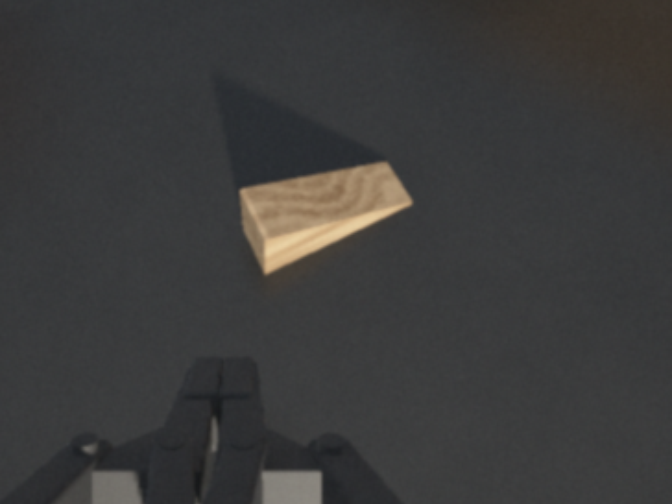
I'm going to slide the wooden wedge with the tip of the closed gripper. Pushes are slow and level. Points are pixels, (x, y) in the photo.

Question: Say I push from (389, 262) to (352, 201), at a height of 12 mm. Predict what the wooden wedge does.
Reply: It slides, and turns counterclockwise by about 25° (seen from above).
